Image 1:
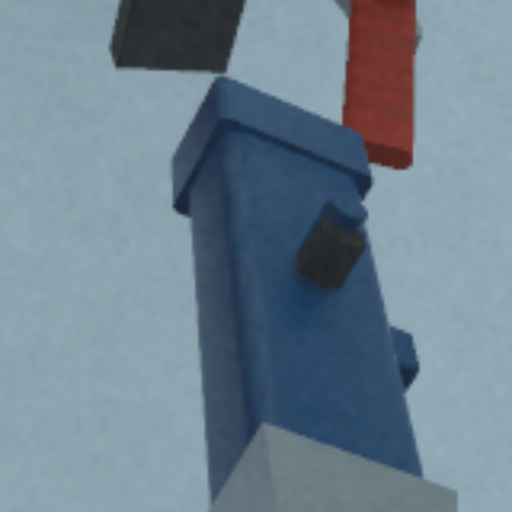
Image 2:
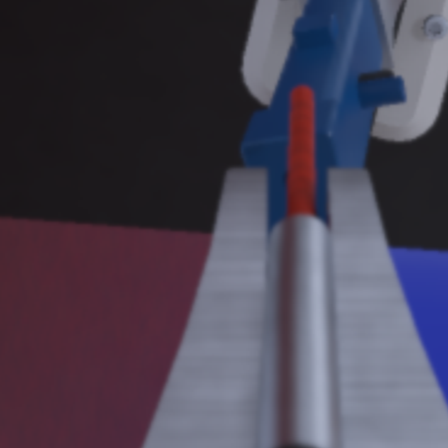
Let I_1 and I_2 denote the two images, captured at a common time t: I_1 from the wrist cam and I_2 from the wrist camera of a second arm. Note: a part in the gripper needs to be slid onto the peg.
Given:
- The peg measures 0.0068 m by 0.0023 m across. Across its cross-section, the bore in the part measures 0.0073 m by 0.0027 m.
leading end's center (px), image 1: (266, 148)
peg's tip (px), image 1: (376, 153)
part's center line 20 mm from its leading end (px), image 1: (284, 270)
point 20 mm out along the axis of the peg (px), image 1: (370, 290)
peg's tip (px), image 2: (301, 117)
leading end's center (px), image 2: (300, 199)
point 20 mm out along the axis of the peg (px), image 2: (302, 64)
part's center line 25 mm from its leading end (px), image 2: (325, 101)
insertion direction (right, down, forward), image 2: [-0.02, 0.15, -0.99]
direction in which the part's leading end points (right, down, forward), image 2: [-0.14, 0.27, -0.95]
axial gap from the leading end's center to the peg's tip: 3.2 mm
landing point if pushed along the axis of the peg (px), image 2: (300, 211)
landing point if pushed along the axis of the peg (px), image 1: (269, 128)
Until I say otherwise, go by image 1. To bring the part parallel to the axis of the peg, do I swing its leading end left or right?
right
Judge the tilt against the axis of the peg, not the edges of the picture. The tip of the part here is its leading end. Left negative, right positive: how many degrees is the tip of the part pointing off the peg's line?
-8°
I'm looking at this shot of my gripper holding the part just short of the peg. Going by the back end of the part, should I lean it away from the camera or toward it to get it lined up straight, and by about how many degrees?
Away from the camera, 6°
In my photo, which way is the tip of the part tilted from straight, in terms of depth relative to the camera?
Away from the camera
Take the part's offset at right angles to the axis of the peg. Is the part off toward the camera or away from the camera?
toward the camera
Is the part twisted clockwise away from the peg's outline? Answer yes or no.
Yes
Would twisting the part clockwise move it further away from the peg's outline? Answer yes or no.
Yes
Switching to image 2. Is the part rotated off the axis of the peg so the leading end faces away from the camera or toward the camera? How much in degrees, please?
away, 7 deg
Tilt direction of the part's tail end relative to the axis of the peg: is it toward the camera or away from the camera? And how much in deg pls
toward, 7 deg
